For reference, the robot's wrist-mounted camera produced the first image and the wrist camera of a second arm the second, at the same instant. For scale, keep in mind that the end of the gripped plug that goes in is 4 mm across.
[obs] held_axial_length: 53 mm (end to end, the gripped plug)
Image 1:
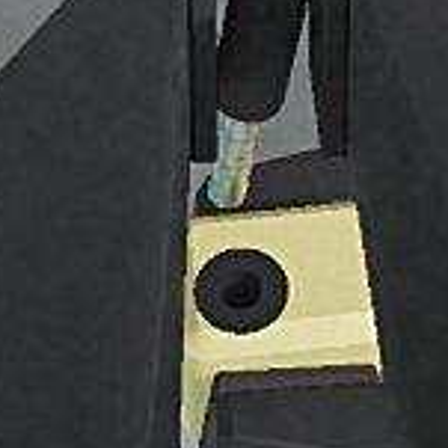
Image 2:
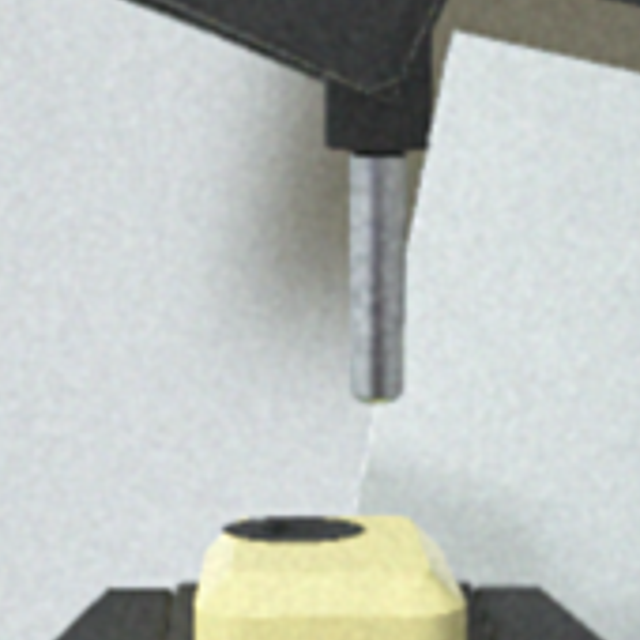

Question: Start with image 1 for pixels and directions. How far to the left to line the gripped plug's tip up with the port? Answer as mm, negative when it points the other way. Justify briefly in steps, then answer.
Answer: Tip at (225, 195), port at (241, 290)
Gap along the axis ≈ 9.3 mm
Pushed straight in, it lands at (226, 242)
Its miss has a component of 14.4 px to the left
Scale that way ≈ 9.03 px/mm
Offset = 14.4 / 9.03 = 1.6 mm
Final answer: -1.6
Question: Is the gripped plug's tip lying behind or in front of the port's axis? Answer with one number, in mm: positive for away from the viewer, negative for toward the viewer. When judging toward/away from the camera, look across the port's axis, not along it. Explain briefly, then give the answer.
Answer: Image 1: tip at (225, 195), port at (241, 290)
Image 2: tip at (377, 399), port at (294, 529)
Let g be the gap along the axis, d the offset away from image 1's camera, and s the offset to the right in image 1
s ≈ -1.6 mm
In image 1 it looks 9.7 mm out along the axis: 0.5 g + 0.87 d + 0.01 s = 9.7
In image 2 it looks 9.4 mm out along the axis: 0.98 g - 0.01 d - 0.19 s = 9.4
Solving: g = 9.3 mm, d = 5.8 mm
Final answer: 5.8
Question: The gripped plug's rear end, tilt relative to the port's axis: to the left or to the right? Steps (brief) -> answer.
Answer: Tip at (225, 195)
30 mm back along its center line: (265, 13)
If it were straight, that would be at (222, 12)
The difference has a component of 42.1 px to the right
At about 10.73 px/mm, that's 42.1 / 10.73 = 3.9 mm
Its rear end leans asin(3.9 / 30) = 7° that way, so its tip points to the left
Final answer: Right
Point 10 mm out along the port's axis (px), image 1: (241, 240)
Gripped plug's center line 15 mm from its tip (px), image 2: (378, 190)
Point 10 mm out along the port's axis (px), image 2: (294, 391)
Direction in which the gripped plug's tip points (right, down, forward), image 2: [0.00, 0.95, 0.30]
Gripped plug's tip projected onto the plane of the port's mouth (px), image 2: (376, 526)
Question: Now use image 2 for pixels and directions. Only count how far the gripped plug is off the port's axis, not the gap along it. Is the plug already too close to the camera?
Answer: No
